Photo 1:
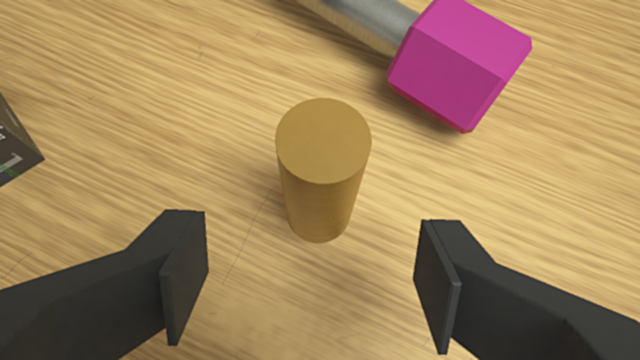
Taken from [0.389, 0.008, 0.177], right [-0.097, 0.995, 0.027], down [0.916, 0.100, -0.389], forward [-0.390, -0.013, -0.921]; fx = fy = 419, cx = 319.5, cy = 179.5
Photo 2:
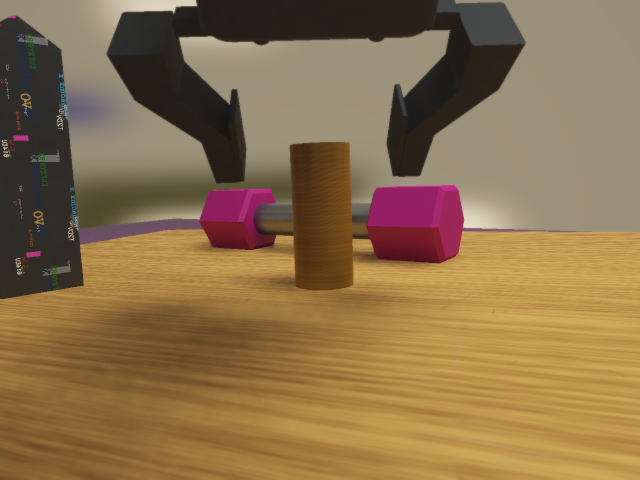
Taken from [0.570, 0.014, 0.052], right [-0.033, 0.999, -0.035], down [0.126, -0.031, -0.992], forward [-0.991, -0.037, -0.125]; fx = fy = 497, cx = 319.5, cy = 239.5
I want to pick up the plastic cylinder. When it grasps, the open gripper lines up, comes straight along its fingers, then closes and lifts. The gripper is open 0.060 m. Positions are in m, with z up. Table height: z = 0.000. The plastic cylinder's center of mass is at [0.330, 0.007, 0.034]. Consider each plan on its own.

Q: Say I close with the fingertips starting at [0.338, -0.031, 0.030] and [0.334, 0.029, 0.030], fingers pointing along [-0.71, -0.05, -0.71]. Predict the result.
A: It's held firmly, and lifts cleanly.

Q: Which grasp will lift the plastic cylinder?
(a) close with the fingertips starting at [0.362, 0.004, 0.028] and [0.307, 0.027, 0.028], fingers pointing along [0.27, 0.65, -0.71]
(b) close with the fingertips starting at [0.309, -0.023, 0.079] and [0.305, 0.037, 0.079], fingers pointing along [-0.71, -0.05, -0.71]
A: (a)

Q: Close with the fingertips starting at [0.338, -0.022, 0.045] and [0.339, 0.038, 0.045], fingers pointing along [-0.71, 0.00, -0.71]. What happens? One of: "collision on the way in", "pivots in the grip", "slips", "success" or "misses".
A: success

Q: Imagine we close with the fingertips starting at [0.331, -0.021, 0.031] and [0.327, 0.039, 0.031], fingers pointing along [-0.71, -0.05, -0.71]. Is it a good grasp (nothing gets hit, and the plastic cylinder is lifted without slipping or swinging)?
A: Yes

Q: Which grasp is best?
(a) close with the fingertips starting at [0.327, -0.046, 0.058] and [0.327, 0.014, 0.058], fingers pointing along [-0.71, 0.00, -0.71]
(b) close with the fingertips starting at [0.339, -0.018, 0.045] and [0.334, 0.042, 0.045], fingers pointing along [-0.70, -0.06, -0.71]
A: (b)

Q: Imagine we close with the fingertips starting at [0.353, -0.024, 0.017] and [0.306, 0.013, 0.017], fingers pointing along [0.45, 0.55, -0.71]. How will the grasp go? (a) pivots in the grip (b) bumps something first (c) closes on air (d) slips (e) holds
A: b

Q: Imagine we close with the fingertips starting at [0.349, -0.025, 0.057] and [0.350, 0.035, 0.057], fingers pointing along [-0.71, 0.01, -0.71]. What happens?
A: A finger catches its edge, and pushes it aside.

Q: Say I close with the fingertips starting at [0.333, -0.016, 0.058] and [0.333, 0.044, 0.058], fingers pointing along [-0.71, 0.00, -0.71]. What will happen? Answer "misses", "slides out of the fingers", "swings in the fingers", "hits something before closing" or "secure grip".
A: secure grip
